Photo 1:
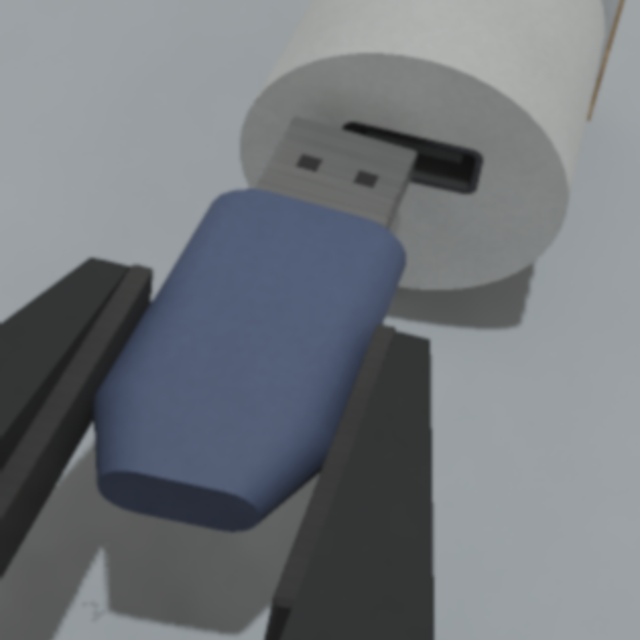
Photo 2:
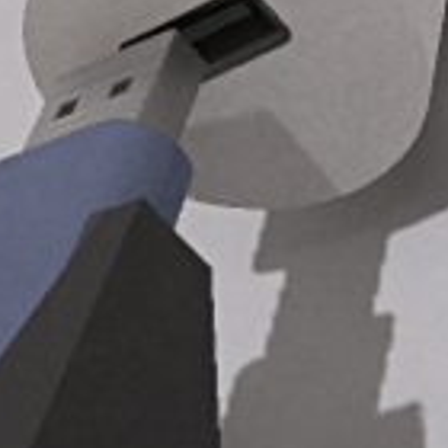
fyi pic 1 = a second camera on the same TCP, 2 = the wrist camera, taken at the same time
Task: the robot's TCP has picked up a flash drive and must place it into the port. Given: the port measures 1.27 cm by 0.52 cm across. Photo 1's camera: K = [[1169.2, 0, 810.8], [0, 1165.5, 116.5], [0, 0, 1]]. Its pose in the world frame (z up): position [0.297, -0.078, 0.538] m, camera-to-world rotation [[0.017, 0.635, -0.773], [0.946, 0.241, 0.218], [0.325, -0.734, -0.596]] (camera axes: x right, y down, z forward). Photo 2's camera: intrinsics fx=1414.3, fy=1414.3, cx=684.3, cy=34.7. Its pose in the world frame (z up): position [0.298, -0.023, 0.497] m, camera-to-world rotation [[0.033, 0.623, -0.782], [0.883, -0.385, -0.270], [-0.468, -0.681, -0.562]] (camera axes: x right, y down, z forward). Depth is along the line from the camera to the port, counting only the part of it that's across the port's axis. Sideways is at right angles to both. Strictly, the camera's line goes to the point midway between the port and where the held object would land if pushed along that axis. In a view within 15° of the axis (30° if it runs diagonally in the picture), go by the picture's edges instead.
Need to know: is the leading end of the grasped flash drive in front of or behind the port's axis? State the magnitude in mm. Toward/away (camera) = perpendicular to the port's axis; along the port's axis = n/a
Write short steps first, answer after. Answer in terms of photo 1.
Photo 1: leading end at (354, 148), port at (411, 158)
Photo 2: leading end at (133, 69), port at (204, 43)
Let g be the gap along the axis, d the offset away from photo 1's camera, and s the offset to the right in photo 1
s ≈ -5.5 mm
In photo 1 it looks 0.8 mm out along the axis: 0.7 g + 0.71 d + 0.02 s = 0.8
In photo 2 it looks -4.5 mm across the axis (right is positive): 0.71 d + 0.7 s = -4.5
Solving: g = 2.2 mm, d = -0.9 mm
Final answer: 0.9 mm in front
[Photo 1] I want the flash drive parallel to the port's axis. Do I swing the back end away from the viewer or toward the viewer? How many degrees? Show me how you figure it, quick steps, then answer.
Leading end at (354, 148)
30 mm back along its center line: (232, 395)
If it were straight, that would be at (244, 394)
The difference has a component of 4.4 px away from the viewer
At about 7.4 px/mm, that's 4.4 / 7.4 = 0.6 mm
Its back end leans asin(0.6 / 30) = 1° that way, so its leading end points toward the viewer
Final answer: 1° toward
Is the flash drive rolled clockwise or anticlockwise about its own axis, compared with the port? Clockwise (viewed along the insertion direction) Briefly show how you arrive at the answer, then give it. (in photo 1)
Across its leading end, its midline runs from (292, 130) to (414, 165)
Matched to the port, that would run from (291, 132) to (415, 163)
So it's rolled about 3° clockwise
Final answer: Clockwise
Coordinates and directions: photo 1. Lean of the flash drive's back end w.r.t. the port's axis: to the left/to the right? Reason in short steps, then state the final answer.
Leading end at (354, 148)
30 mm back along its center line: (232, 395)
If it were straight, that would be at (244, 394)
The difference has a component of 11.3 px to the left
At about 13.48 px/mm, that's 11.3 / 13.48 = 0.8 mm
Its back end leans asin(0.8 / 30) = 2° that way, so its leading end points to the right
Final answer: Left
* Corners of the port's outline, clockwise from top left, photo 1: (349, 125), (477, 155), (469, 190), (345, 162)
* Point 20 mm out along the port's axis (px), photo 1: (354, 306)
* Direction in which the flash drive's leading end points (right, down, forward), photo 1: [0.02, -0.64, 0.77]
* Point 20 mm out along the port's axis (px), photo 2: (138, 218)
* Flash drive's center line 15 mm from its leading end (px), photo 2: (74, 204)
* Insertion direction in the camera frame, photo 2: [-0.03, -0.62, 0.78]
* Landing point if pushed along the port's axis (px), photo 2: (140, 52)
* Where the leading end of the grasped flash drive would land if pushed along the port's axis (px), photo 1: (360, 134)
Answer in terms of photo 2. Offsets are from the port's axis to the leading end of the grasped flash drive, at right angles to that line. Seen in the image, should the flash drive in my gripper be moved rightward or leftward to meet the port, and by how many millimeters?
Rightward, 4.4 mm
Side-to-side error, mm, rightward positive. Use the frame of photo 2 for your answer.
-4.4 mm
